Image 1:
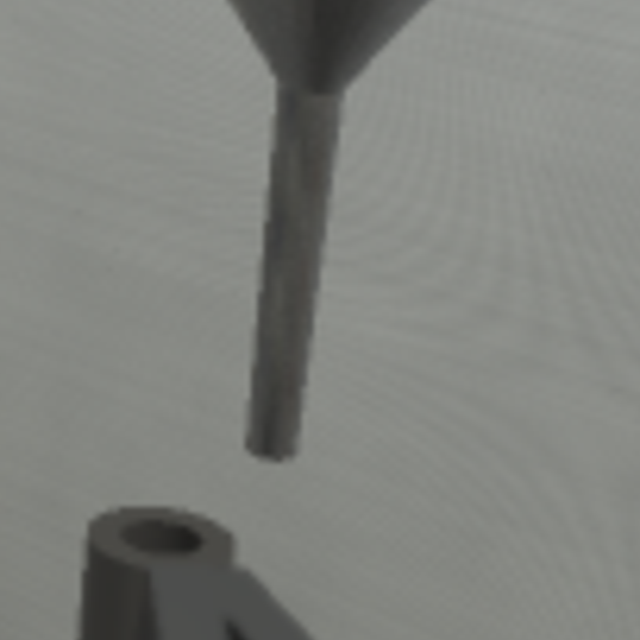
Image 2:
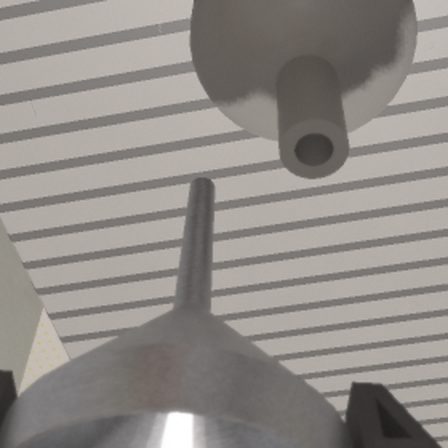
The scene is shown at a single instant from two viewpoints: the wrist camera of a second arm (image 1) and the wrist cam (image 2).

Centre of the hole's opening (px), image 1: (161,537)
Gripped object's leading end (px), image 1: (270,450)
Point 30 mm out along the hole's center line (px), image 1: (191,233)
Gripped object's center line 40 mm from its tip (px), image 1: (313,66)
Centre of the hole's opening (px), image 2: (314,149)
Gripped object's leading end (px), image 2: (202,187)
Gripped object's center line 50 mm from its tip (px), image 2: (186,369)
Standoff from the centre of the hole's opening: 1.0 mm
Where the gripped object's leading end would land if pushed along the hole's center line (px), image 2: (202,185)
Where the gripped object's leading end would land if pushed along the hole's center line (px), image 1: (270,459)
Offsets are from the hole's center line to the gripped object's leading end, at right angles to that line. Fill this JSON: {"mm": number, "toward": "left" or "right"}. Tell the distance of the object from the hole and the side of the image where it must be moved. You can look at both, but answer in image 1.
{"mm": 9.6, "toward": "left"}
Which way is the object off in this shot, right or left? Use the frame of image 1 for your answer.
It's off to the right.
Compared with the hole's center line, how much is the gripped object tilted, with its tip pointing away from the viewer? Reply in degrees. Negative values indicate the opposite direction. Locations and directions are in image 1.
0
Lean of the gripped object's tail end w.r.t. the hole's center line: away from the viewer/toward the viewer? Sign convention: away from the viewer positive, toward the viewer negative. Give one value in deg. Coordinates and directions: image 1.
0
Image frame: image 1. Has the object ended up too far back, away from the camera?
Yes
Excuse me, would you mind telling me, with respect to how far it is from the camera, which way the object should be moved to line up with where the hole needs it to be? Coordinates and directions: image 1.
Nearer the camera
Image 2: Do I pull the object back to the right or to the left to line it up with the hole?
right
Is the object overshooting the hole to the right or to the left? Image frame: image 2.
left
